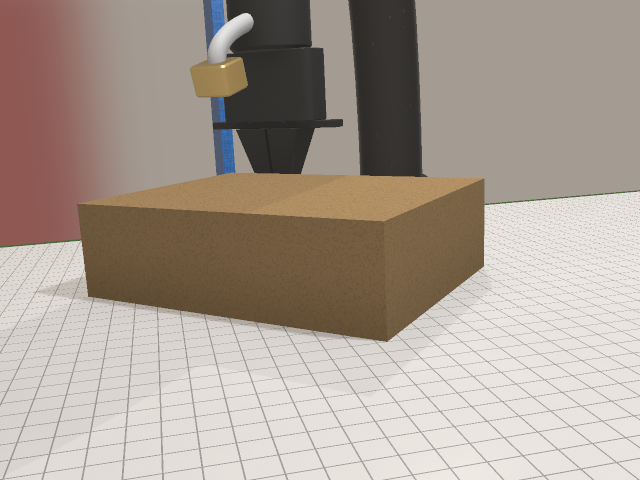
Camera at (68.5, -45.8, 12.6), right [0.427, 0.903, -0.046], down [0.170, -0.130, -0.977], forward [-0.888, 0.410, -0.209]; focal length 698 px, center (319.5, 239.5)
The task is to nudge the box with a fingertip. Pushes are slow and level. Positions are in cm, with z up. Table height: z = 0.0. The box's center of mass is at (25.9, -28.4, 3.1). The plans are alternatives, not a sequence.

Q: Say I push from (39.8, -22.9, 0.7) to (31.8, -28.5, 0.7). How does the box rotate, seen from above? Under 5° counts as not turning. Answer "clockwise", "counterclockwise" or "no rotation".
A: clockwise

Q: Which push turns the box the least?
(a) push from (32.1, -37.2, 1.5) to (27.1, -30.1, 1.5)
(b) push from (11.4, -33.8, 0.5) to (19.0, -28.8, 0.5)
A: (a)

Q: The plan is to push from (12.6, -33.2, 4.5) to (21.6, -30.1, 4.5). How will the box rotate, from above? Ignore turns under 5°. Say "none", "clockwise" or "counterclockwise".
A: none

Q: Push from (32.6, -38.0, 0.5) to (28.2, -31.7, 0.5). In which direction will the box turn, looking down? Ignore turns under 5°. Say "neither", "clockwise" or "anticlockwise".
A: neither

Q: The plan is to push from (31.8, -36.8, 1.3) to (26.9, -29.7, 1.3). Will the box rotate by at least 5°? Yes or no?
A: No

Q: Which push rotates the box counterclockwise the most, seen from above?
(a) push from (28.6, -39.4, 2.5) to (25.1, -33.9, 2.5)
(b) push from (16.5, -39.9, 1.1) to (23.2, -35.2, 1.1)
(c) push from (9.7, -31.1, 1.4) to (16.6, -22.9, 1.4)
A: (b)
